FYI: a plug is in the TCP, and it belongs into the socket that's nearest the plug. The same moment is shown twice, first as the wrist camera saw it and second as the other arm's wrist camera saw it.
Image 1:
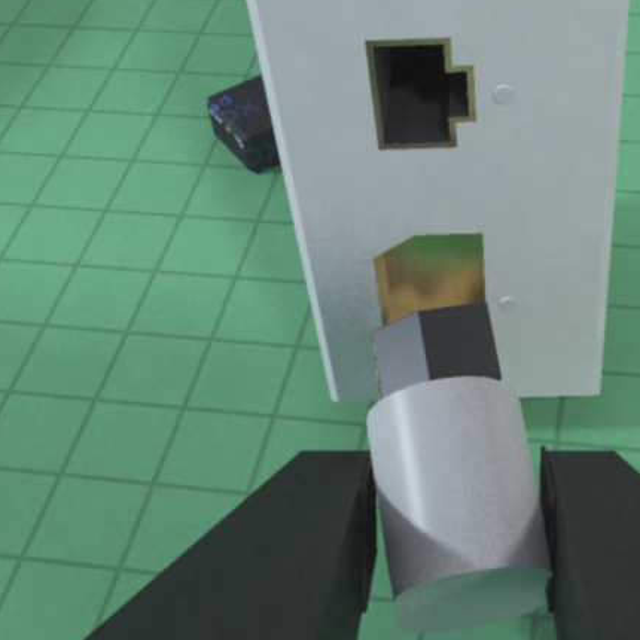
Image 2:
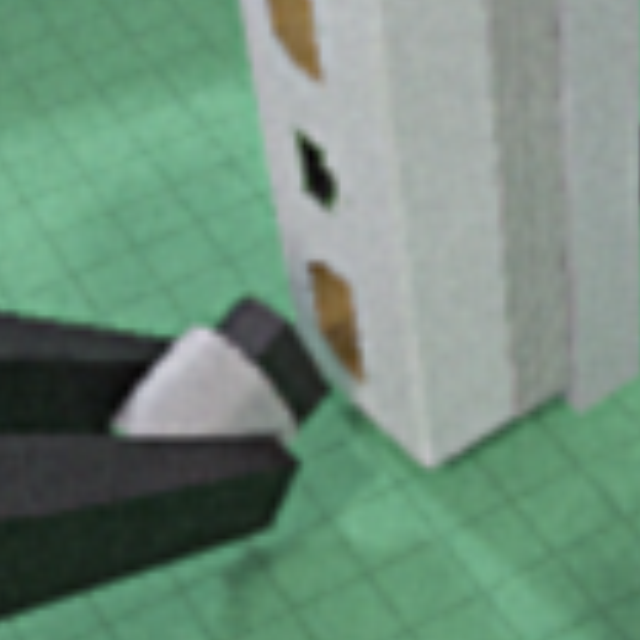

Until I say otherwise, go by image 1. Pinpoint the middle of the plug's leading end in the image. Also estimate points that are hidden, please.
(429, 352)
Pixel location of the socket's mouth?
(432, 304)
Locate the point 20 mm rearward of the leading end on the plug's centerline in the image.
(456, 512)
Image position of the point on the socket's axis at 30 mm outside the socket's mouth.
(426, 502)
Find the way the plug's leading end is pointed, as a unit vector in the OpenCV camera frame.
[-0.16, -0.91, 0.39]
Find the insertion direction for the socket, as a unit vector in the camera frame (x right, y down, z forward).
[0.01, -0.76, 0.64]
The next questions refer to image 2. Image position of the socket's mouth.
(336, 317)
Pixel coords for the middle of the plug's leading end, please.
(285, 337)
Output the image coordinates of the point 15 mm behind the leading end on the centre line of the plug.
(226, 406)
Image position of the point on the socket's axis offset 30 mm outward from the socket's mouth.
(187, 405)
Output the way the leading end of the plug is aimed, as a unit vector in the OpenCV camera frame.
[0.61, -0.74, 0.28]
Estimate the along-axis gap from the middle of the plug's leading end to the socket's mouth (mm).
10.1
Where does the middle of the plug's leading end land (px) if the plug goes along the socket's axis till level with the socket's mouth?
(334, 308)
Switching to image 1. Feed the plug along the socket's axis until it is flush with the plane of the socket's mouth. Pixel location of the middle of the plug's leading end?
(431, 292)
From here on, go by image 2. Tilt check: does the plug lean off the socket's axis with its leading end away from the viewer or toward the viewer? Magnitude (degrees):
7 degrees toward
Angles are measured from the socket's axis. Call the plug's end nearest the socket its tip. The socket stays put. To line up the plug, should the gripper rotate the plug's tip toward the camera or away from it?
Rotate the tip 7° away from the camera.
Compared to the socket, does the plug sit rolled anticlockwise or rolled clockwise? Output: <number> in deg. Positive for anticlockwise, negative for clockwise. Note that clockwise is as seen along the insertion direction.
-3
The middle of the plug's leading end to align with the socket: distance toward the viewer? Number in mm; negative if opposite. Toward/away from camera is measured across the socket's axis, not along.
-1.6
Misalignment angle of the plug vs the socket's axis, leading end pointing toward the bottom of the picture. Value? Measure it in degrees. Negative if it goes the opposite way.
-19
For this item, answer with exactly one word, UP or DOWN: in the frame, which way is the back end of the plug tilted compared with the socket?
DOWN
